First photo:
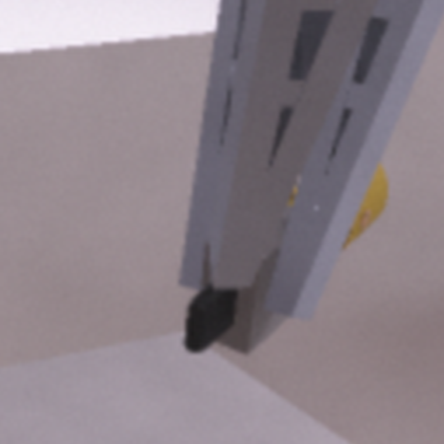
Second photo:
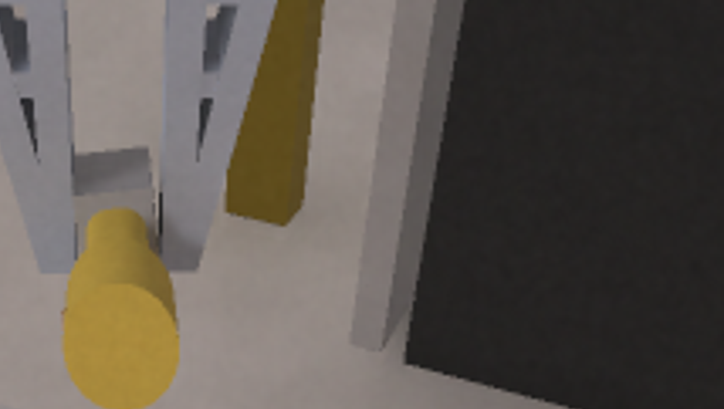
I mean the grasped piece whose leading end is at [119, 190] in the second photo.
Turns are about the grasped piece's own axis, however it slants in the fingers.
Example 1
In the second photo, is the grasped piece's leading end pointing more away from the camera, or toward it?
away
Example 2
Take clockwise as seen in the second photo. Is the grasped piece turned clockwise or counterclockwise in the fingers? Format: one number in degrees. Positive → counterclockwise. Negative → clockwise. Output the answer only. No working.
6.2
